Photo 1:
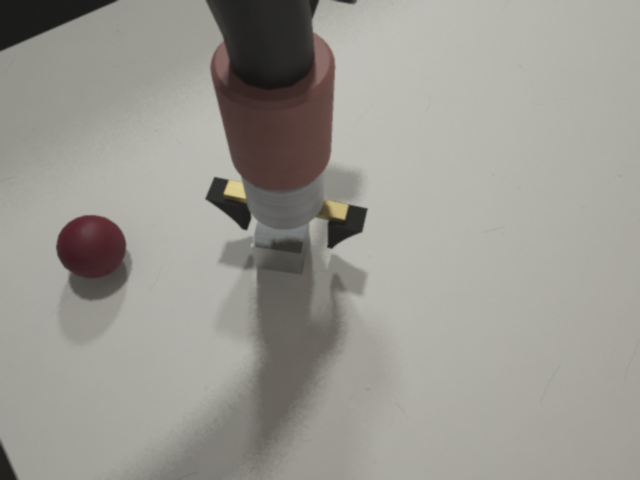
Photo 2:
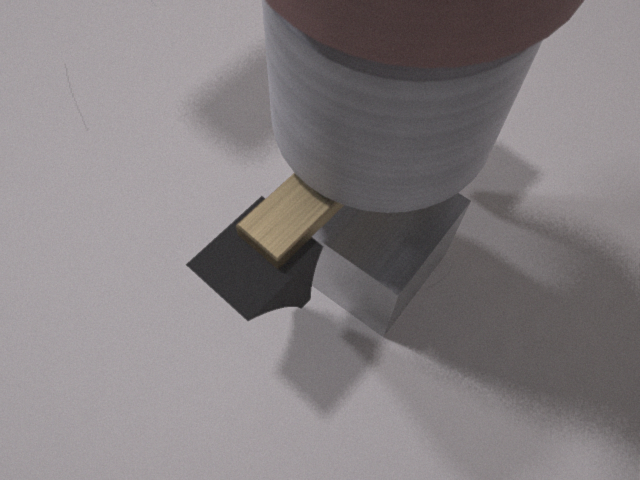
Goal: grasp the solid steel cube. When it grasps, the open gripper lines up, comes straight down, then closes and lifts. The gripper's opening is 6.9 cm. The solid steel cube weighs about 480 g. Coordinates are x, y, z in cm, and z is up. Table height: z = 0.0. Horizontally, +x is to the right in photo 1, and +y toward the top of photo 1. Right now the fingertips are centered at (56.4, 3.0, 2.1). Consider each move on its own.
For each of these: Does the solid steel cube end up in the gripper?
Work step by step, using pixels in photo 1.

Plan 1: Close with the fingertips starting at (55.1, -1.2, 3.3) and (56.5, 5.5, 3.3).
Open fingertips: (269, 272) and (290, 200)
Their height above the table: 3.3 cm
Way in: clear.
The fingers overlap it by 0.7 cm from their tips.
Width at the pads: 3.9 cm
Once gripped, the pads press on it head-on.
Weight: about 480 g
Center of mass: (282, 240), 0.0 cm horizontally from the middle of where it's gripped
The pads can hold that.
Answer: Yes

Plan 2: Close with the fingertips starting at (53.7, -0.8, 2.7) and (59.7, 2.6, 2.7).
Open fingertips: (252, 270) and (327, 233)
Their height above the table: 2.7 cm
Way in: clear.
The fingers overlap it by 1.3 cm from their tips.
They meet a corner or a slope.
That's too steep for friction to hold.
Answer: No
